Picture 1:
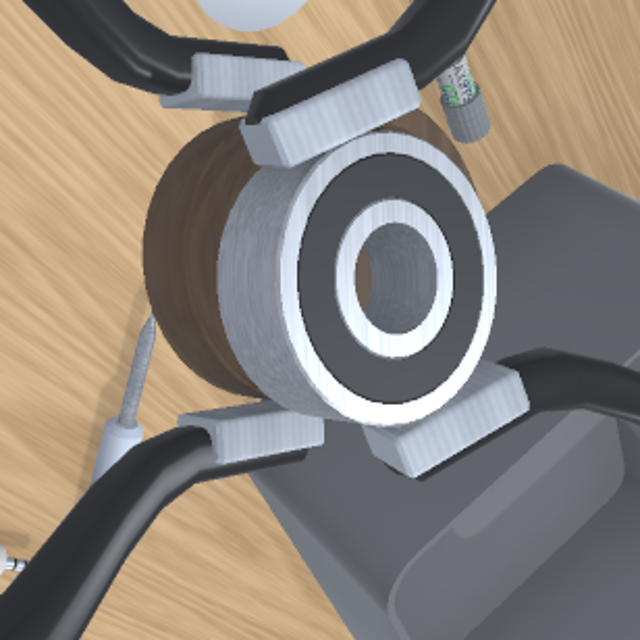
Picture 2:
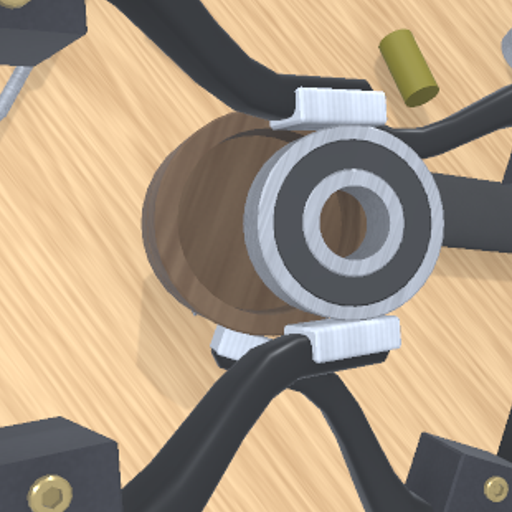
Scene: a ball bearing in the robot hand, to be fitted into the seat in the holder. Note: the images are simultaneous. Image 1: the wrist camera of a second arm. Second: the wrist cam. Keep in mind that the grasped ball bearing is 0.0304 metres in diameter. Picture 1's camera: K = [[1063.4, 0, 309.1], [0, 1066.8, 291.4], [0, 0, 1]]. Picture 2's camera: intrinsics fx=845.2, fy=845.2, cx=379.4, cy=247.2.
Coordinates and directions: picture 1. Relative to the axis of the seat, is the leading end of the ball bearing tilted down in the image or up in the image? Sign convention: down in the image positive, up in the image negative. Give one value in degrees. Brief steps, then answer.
Leading end at (332, 279)
10 mm back along its center line: (393, 278)
If it were straight, that would be at (393, 278)
The difference has a component of 0.0 px up in the image
At about 9.71 px/mm, that's 0.0 / 9.71 = 0.0 mm
Its back end leans asin(0.0 / 10) = 0° that way
Answer: 0
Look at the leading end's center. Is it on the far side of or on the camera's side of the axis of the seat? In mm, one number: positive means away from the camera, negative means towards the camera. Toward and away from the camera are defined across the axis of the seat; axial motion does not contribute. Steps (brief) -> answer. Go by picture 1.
Picture 1: leading end at (332, 279), seat at (377, 251)
Picture 2: leading end at (334, 224), seat at (272, 221)
Let g be the gap along the axis, d the offset away from picture 1's camera, and s the offset downward in picture 1
s ≈ 3.1 mm
In picture 1 it looks -5.1 mm out along the axis: 0.66 g + 0.75 d - 0.01 s = -5.1
In picture 2 it looks 10.0 mm out along the axis: 0.24 g - 0.87 d + 0.43 s = 10.0
Solving: g = 2.8 mm, d = -9.2 mm
Answer: -9.2
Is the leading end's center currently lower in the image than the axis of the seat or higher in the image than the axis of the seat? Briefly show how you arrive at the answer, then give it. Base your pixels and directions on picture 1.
Leading end at (332, 279), seat at (377, 251)
Gap along the axis ≈ 2.8 mm
Pushed straight in, it lands at (317, 280)
Its miss has a component of 26.6 px down in the image
Scale that way ≈ 8.69 px/mm
Offset = 26.6 / 8.69 = 3.1 mm
Answer: Lower
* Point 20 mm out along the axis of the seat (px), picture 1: (505, 244)
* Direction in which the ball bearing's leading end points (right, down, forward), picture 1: [-0.61, 0.00, 0.79]
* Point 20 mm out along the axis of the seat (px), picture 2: (306, 218)
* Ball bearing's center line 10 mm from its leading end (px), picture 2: (354, 223)
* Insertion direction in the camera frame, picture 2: [-0.36, -0.01, 0.93]
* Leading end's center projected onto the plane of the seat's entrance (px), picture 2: (329, 224)
